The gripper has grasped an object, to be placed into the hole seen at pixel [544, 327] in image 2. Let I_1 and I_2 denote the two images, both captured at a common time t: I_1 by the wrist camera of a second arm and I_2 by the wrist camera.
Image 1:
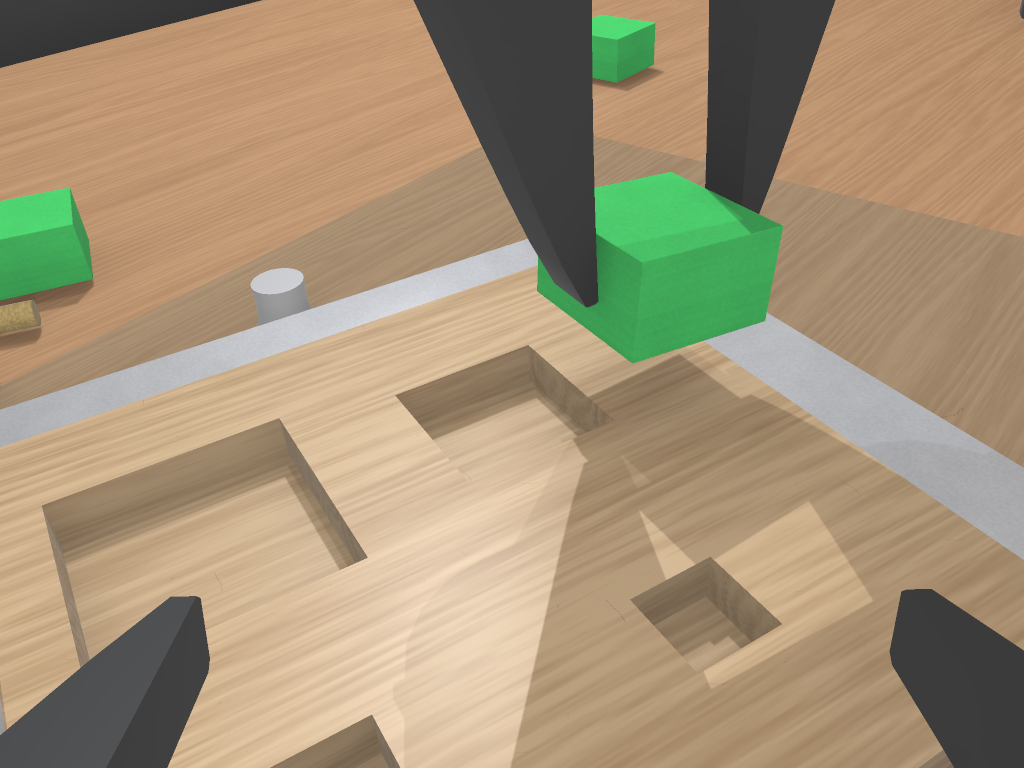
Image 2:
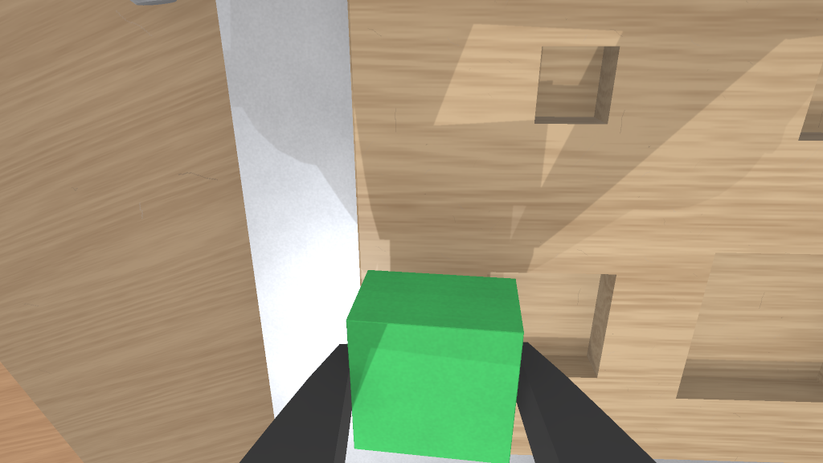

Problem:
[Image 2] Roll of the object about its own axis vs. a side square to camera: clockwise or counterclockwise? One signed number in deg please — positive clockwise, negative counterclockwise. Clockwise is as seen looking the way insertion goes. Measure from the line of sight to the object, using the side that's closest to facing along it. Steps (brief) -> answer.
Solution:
Across its leading end, its midline runs from (370, 330) to (509, 340)
Square to the camera, that would run from (370, 325) to (508, 344)
So it's rolled about 4° counterclockwise
So: -4
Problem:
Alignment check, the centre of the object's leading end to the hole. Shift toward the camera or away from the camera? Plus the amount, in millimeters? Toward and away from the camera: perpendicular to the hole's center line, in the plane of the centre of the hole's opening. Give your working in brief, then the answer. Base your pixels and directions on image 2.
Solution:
Image 2: leading end at (438, 335), hole at (544, 327)
Image 1: leading end at (648, 306), hole at (501, 407)
Let g be the gap along the axis, d the offset away from image 2's camera, and s the offset to the right in image 2
s ≈ -28.4 mm
In image 2 it looks -6.2 mm out along the axis: 0.59 g + 0.8 d + 0.13 s = -6.2
In image 1 it looks 33.3 mm across the axis (right is positive): -0.67 d - 0.74 s = 33.3
Solving: g = 20.6 mm, d = -18.3 mm
So: Away, 18.3 mm
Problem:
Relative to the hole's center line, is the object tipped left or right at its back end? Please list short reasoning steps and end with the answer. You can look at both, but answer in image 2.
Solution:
Leading end at (438, 335)
20 mm back along its center line: (432, 390)
If it were straight, that would be at (440, 390)
The difference has a component of 8.1 px left
At about 4.63 px/mm, that's 8.1 / 4.63 = 1.7 mm
Its back end leans asin(1.7 / 20) = 5° that way, so its leading end points right
So: Left
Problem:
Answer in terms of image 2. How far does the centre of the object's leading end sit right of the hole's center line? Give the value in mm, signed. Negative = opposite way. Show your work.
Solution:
Leading end at (438, 335), hole at (544, 327)
Gap along the axis ≈ 20.5 mm
Pushed straight in, it lands at (437, 294)
Its miss has a component of 97.4 px left
Scale that way ≈ 3.43 px/mm
Offset = 97.4 / 3.43 = 28.4 mm
So: -28.4
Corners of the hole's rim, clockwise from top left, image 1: (395, 395), (528, 344), (614, 420), (469, 483)
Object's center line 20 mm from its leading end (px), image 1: (657, 220)
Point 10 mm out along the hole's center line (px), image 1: (499, 371)
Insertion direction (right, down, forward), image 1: [0.05, 0.81, 0.59]
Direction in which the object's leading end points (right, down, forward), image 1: [-0.02, 0.84, 0.54]
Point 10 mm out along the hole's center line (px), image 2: (552, 347)
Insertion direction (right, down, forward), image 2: [0.04, -0.39, 0.92]
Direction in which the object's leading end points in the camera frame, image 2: [0.12, -0.40, 0.91]
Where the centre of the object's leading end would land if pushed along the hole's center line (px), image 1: (644, 382)
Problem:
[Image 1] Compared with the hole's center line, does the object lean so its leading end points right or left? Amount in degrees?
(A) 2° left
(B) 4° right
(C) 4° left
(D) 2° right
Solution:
C
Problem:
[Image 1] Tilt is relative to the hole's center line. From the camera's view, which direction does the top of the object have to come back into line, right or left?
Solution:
Left
